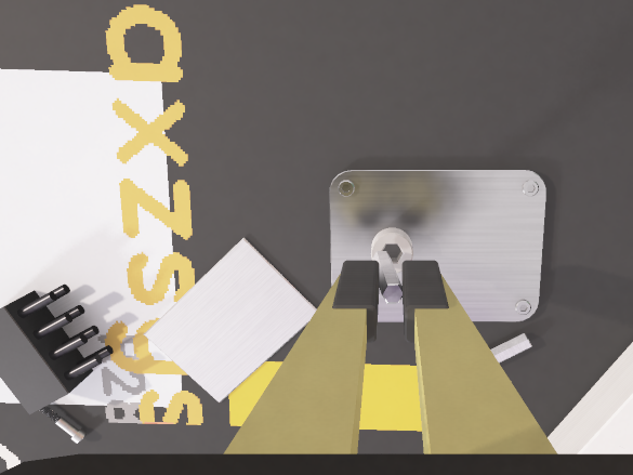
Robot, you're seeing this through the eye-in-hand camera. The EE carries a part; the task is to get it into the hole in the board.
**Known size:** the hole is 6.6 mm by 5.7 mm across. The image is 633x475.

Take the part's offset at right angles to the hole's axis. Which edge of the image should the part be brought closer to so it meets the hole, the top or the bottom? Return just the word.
top
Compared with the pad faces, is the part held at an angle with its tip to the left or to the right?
left
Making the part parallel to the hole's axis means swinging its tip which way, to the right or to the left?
right
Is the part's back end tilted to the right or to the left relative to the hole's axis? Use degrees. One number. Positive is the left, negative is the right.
-5
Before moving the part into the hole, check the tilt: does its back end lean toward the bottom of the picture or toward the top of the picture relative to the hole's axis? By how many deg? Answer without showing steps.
up, 1 deg
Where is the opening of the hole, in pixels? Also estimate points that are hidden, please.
[392, 253]
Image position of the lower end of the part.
[381, 259]
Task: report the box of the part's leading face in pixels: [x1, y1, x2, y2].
[372, 250, 390, 267]
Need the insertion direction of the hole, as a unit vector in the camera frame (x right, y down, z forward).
[0.00, -0.27, 0.96]
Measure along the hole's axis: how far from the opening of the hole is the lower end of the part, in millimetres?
Can't tell exactly when looking along the axis: probably 0 to 14 mm. A look from the side would help.
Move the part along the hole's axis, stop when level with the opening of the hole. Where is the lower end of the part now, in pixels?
[381, 256]
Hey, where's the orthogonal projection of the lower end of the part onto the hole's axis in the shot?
[392, 256]
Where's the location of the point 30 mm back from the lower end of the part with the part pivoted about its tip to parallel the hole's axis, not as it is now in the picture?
[379, 288]
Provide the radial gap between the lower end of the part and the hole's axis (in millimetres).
3.3 mm
